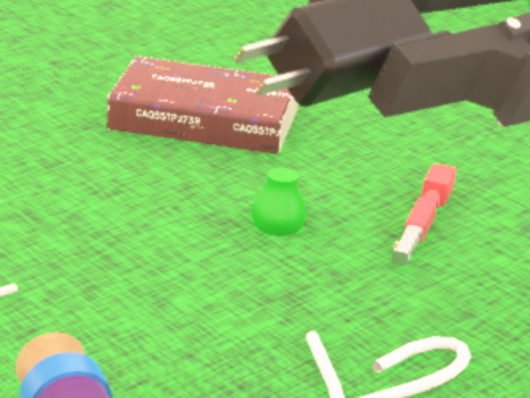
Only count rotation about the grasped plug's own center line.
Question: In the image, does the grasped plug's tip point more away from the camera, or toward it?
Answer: toward
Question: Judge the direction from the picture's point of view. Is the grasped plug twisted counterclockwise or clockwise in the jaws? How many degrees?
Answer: 11 deg clockwise
